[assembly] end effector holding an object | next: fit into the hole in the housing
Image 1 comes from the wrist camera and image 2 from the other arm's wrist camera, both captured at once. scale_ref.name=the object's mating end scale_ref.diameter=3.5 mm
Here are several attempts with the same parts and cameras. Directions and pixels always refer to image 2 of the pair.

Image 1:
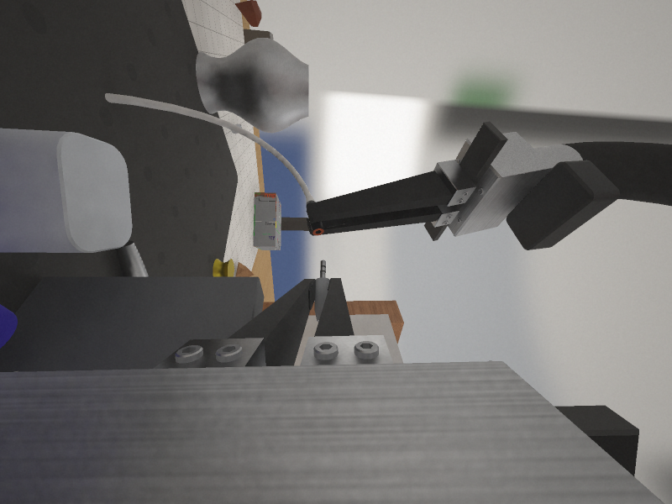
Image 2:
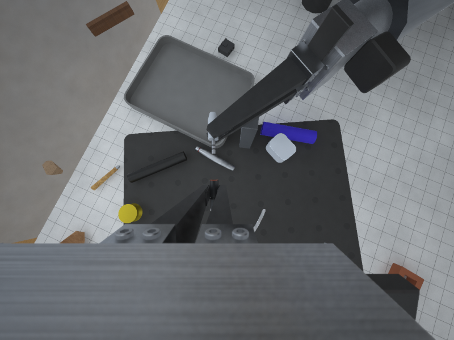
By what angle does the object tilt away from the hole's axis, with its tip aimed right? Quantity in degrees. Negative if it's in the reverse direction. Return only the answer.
1

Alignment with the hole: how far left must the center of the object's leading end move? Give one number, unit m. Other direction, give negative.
-0.0003
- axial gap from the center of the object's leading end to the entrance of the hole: 0.0231 m

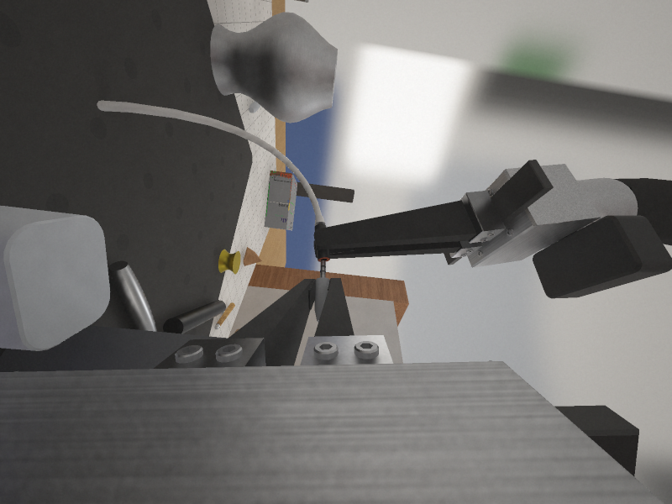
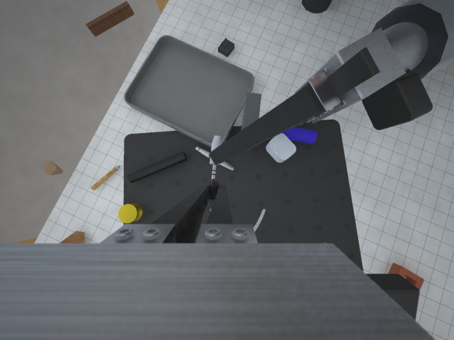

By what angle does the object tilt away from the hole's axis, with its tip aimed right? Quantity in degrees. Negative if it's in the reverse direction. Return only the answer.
-6

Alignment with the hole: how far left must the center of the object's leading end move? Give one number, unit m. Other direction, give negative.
-0.0009
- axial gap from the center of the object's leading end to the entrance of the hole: 0.0003 m

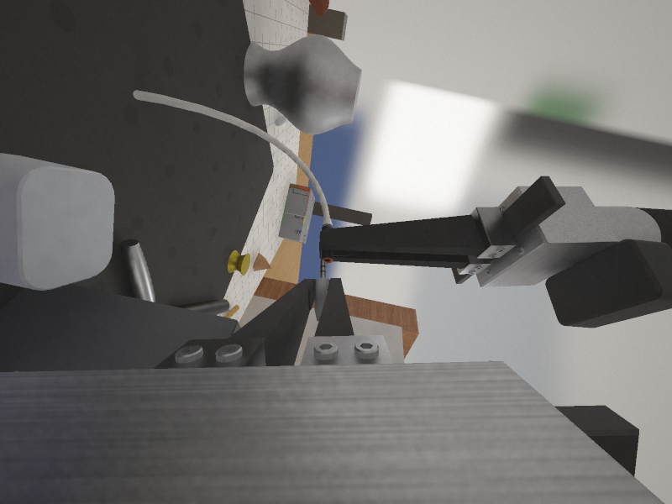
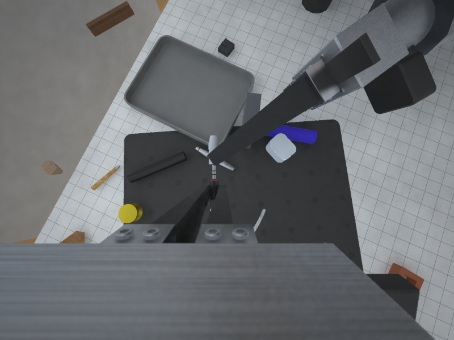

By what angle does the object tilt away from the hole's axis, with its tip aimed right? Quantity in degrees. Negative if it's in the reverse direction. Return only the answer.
0

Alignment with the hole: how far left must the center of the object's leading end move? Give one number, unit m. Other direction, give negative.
0.0001
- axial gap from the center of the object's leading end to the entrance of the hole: 0.0002 m

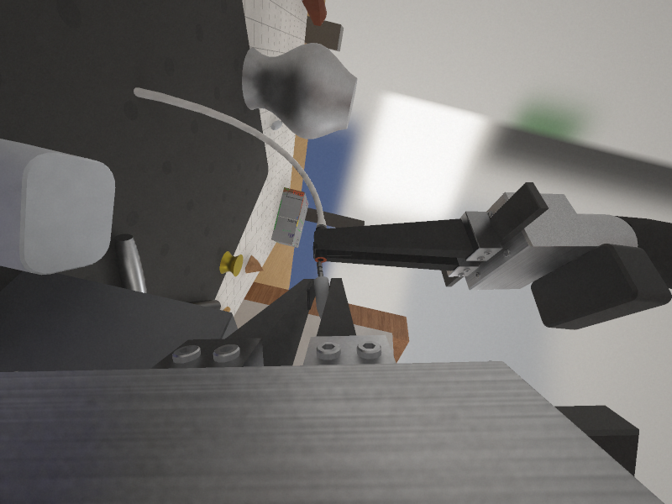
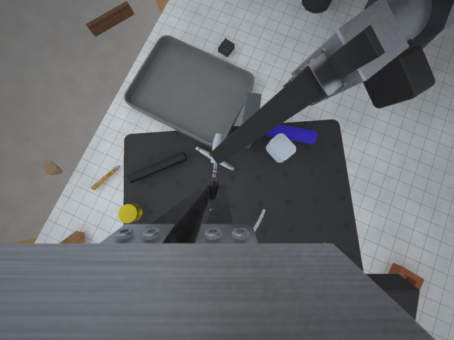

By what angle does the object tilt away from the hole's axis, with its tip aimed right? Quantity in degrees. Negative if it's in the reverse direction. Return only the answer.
-7

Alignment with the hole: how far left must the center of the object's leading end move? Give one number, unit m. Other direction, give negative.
-0.0001
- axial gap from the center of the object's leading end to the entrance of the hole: 0.0018 m

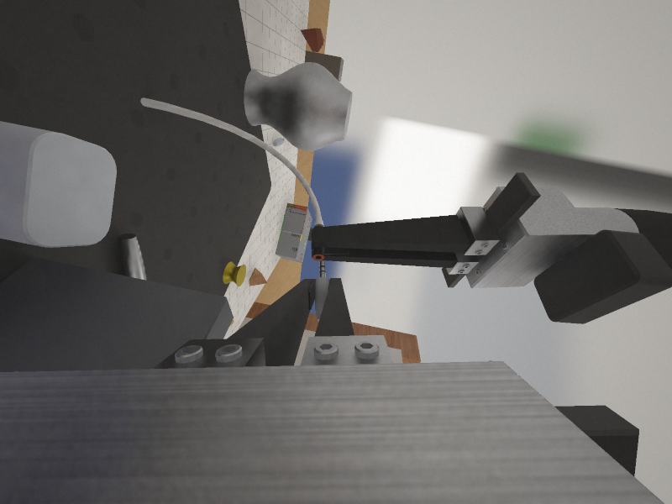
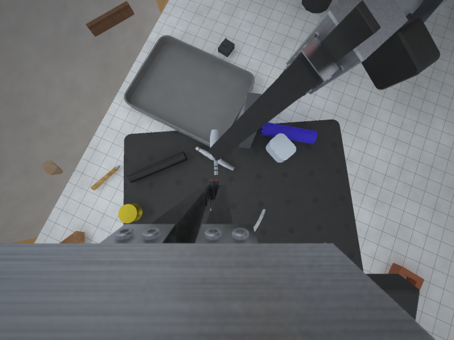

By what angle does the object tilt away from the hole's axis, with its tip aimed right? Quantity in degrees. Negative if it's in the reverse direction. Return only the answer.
1

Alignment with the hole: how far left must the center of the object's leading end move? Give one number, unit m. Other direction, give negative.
0.0019
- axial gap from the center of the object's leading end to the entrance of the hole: 0.0044 m

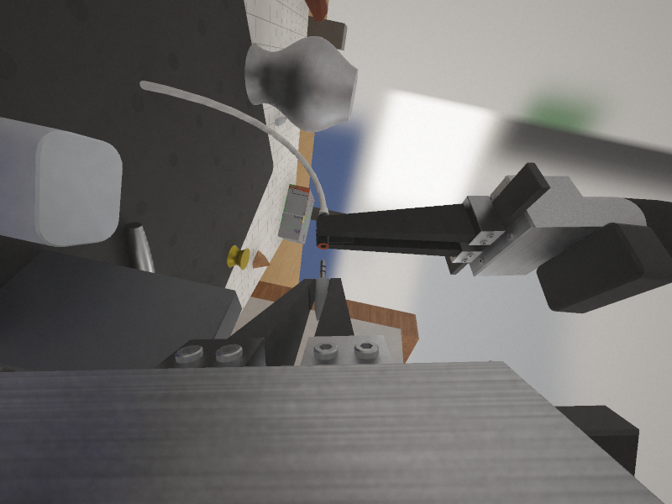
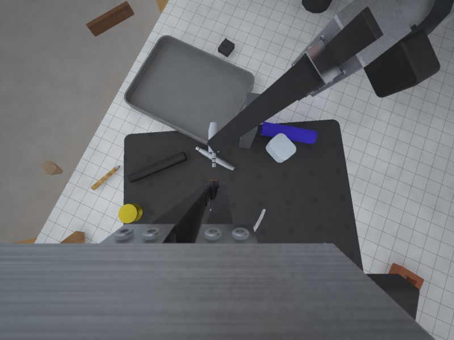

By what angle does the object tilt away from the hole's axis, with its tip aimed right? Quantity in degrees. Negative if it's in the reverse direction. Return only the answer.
0

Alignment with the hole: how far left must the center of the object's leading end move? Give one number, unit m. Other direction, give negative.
0.0000
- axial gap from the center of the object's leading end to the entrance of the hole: 0.0111 m
